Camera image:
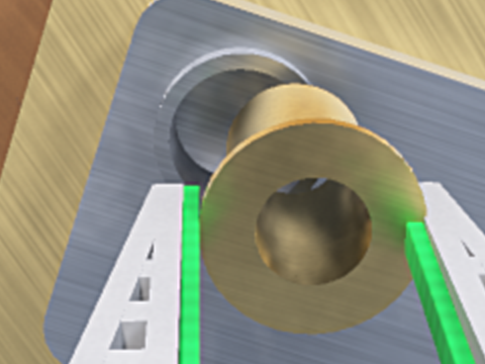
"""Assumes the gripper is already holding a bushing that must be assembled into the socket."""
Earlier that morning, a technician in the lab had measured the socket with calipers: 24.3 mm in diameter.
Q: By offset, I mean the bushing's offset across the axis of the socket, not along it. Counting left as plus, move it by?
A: 8 mm
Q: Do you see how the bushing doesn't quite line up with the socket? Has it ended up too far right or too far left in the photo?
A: It's ended up too far right.
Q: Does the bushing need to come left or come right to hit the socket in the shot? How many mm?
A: Left, 8 mm
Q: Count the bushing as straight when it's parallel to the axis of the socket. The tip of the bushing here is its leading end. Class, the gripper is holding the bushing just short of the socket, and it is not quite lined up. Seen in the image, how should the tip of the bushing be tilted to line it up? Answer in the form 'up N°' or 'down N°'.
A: down 6.0°
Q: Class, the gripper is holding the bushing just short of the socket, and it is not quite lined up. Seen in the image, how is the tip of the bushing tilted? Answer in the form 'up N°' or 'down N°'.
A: up 6.0°
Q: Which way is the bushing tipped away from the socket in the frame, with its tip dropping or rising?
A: rising
